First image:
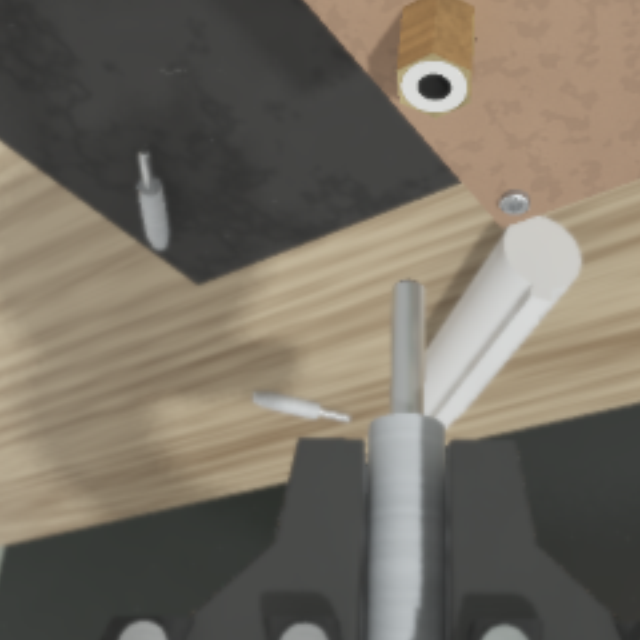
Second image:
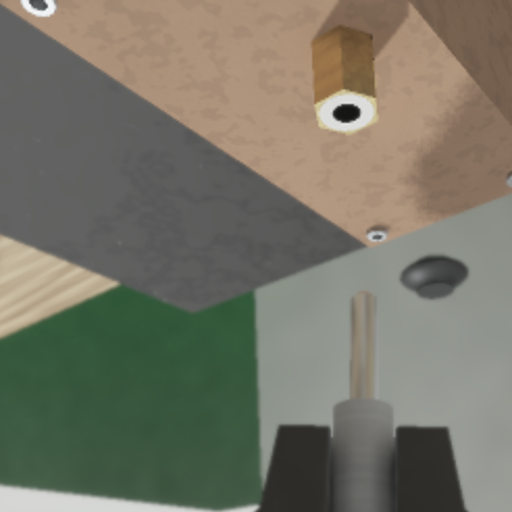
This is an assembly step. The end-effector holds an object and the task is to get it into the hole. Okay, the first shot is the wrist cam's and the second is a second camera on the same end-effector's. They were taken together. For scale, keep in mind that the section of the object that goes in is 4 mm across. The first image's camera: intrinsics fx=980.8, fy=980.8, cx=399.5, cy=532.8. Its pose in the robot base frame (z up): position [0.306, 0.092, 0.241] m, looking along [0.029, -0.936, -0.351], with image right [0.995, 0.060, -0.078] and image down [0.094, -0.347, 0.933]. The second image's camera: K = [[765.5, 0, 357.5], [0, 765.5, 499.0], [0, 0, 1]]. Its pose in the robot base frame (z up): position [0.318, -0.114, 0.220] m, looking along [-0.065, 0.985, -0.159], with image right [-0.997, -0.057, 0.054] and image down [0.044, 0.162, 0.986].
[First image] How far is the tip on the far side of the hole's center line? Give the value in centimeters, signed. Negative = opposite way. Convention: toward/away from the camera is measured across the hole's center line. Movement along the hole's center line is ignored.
0.03

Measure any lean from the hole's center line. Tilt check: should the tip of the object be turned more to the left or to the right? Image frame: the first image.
right

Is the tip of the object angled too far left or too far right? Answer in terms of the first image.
Too far left

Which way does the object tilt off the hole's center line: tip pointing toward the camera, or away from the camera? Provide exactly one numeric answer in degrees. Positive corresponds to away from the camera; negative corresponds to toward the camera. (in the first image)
-6
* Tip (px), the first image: [408, 285]
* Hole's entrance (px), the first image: [434, 87]
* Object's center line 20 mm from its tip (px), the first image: [406, 444]
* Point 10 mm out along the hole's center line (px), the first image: [429, 148]
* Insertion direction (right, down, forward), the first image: [0.08, -0.93, 0.35]
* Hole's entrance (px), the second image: [346, 113]
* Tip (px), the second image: [364, 296]
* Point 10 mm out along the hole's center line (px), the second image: [350, 172]
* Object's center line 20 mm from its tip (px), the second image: [363, 423]
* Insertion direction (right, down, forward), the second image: [-0.05, -0.99, 0.16]
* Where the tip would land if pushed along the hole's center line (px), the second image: [353, 111]
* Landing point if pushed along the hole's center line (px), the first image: [425, 87]
